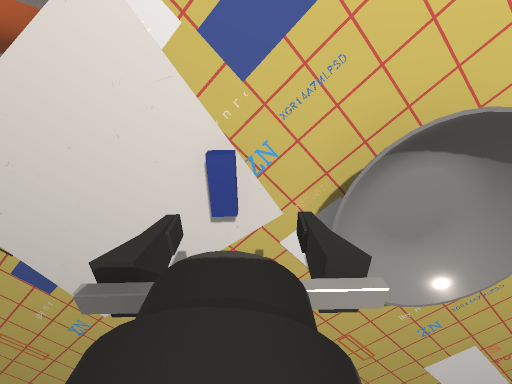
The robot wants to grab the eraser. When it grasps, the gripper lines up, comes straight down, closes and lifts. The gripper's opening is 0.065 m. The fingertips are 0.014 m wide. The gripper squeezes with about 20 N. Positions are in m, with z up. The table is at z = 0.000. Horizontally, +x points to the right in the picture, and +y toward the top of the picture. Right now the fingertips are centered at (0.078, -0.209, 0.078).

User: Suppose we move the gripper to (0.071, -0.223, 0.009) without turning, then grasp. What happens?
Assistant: It's held firmly, and lifts cleanly.

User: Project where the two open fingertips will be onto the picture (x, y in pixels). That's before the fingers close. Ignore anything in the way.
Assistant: (198, 193) and (273, 192)

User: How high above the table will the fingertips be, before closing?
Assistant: 0.009 m

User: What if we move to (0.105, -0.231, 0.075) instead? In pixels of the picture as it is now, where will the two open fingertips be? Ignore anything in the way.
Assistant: (230, 251) and (335, 249)

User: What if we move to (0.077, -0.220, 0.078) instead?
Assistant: (181, 240) and (292, 237)

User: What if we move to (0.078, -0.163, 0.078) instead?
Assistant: (168, 145) and (304, 142)

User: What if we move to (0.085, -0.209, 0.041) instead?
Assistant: (206, 195) and (297, 193)
